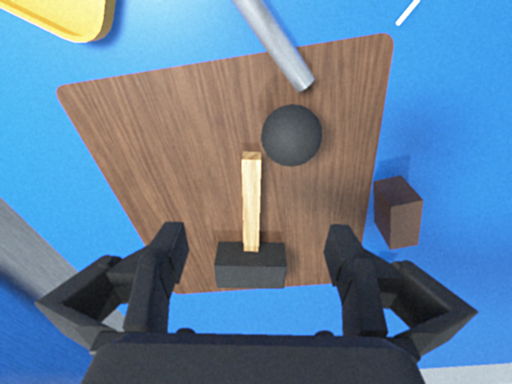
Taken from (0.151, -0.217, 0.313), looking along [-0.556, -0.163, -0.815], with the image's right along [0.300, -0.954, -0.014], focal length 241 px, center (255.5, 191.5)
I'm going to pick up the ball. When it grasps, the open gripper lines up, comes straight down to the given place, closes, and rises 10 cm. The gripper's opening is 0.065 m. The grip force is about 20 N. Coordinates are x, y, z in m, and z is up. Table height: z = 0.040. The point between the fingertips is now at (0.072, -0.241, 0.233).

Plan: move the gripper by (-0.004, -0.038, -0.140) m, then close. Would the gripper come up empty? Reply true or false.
true
